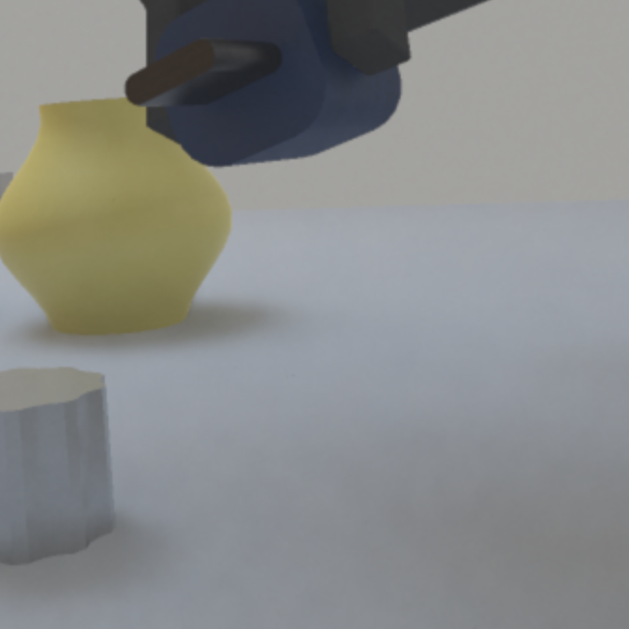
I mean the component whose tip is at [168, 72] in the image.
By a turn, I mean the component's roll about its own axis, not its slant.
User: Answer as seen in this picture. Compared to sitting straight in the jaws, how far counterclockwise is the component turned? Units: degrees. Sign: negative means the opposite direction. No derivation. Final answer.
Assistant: 3
